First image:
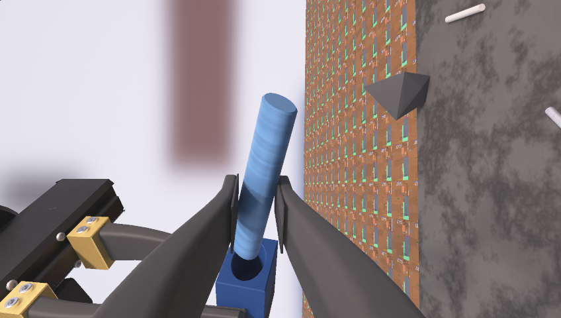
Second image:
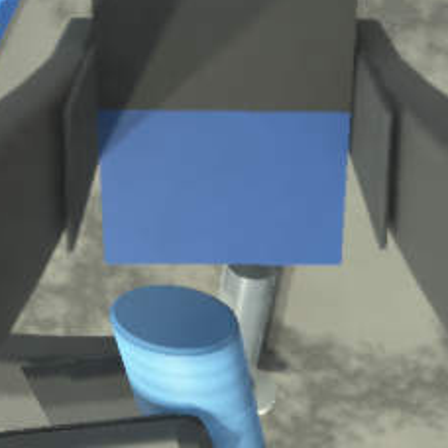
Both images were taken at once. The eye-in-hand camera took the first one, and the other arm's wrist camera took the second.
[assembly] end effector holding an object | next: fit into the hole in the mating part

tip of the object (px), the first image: (244, 243)
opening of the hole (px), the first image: (248, 259)
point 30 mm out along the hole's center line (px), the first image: (249, 206)
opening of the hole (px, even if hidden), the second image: (225, 214)
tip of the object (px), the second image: (172, 316)
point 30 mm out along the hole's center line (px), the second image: (224, 386)
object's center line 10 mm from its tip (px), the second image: (184, 361)
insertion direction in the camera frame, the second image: [0.03, -0.91, -0.41]
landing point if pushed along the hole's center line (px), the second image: (170, 214)
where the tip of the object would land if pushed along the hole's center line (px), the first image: (244, 272)

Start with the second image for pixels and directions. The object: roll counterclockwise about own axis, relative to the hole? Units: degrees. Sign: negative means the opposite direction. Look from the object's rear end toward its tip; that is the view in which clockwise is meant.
23

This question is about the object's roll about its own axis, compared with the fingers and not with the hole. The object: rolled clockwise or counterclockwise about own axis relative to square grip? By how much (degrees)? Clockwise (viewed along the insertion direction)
11° counterclockwise

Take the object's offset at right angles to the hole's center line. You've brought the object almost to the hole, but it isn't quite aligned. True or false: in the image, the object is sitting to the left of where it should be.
True

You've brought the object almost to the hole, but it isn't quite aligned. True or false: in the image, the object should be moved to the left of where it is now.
False

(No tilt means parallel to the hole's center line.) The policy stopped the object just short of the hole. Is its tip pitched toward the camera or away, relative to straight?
Its tip is pitched toward the camera.

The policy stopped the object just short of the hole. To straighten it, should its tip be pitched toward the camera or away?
Its tip should be pitched away from the camera.
